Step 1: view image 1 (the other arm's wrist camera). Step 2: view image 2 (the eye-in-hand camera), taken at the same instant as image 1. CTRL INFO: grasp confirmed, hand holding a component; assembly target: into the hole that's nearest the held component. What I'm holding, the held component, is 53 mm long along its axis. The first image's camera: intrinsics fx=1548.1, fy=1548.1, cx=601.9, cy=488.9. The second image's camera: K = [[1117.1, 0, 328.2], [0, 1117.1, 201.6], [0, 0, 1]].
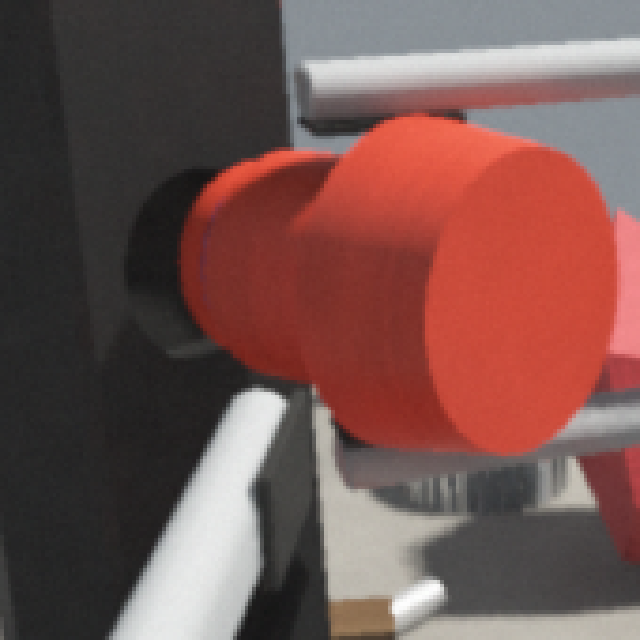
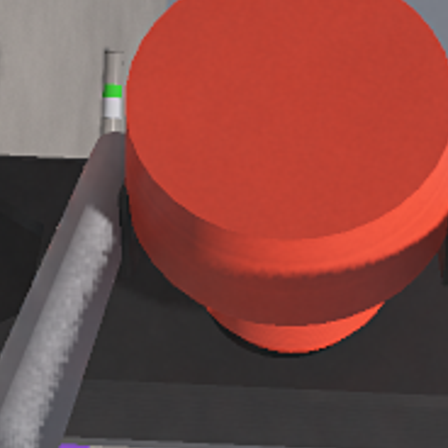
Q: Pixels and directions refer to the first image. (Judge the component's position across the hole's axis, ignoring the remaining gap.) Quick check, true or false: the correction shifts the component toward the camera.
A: True
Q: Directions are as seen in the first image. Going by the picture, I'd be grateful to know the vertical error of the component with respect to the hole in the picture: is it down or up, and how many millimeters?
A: Up, 2.3 mm
